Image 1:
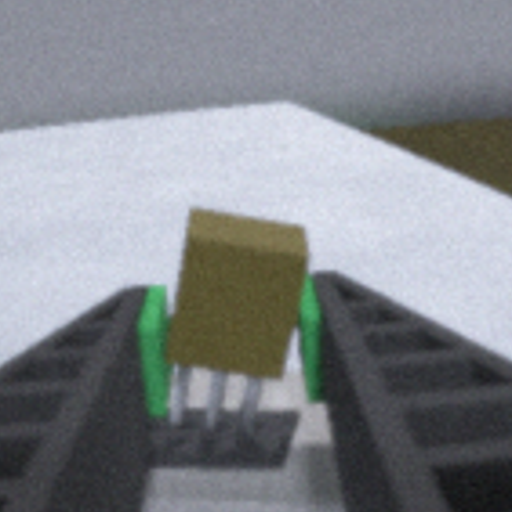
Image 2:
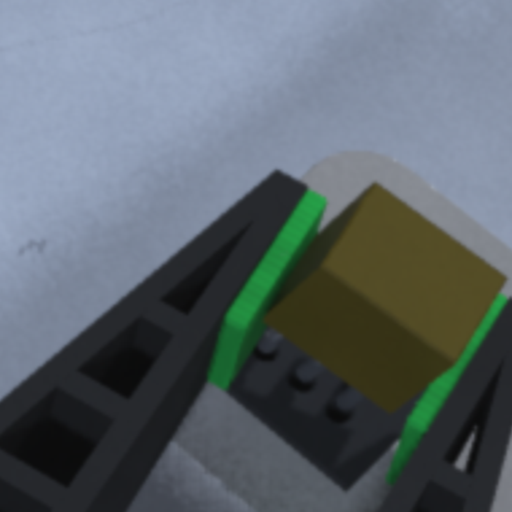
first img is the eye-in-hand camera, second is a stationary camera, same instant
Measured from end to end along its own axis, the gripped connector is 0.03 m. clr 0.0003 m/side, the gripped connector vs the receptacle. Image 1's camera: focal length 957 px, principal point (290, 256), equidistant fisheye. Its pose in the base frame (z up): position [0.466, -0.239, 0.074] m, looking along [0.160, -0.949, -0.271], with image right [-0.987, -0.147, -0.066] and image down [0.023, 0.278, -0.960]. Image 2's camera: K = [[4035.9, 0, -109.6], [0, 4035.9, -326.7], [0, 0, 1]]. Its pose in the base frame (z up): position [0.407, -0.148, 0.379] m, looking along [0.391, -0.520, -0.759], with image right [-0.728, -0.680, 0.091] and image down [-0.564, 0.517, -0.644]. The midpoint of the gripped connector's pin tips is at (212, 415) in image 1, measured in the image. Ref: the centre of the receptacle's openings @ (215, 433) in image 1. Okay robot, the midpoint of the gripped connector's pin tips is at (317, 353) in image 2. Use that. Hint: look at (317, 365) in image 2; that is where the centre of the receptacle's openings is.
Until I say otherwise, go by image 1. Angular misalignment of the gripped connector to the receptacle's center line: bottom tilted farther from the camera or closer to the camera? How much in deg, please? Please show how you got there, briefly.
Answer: If it were straight, the gripped connector would be seen about 65° from end-on
It's seen about 57° from end-on
Its upper end leans 65 - 57 = 8° closer to the camera, so its bottom points farther from the camera
Answer: 8° farther
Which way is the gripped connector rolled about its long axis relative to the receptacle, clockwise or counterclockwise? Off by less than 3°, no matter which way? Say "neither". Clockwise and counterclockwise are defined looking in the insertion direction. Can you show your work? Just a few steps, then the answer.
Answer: Across its bottom, its midline runs from (173, 409) to (251, 421)
Matched to the receptacle, that would run from (174, 405) to (250, 425)
So it's rolled about 12° counterclockwise
Answer: counterclockwise
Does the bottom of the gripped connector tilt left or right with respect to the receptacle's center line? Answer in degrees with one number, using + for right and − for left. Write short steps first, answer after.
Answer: Bottom at (212, 415)
20 mm back along its center line: (235, 294)
If it were straight, that would be at (198, 285)
The difference has a component of 35.5 px right
At about 7.28 px/mm, that's 35.5 / 7.28 = 4.9 mm
Its upper end leans asin(4.9 / 20) = 14° that way, so its bottom points left
Answer: -14
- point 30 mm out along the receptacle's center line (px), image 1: (195, 238)
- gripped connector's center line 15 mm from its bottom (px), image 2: (365, 313)
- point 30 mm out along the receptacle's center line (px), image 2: (368, 211)
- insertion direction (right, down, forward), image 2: [-0.09, 0.64, 0.76]
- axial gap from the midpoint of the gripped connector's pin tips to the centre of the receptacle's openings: 3.4 mm
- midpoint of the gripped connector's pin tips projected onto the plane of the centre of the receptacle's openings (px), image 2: (312, 370)
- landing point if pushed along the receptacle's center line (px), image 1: (214, 435)
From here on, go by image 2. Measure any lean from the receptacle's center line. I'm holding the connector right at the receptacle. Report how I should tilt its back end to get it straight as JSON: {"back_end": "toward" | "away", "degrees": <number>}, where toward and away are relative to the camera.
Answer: {"back_end": "away", "degrees": 11}
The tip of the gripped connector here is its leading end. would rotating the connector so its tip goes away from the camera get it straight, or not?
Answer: no
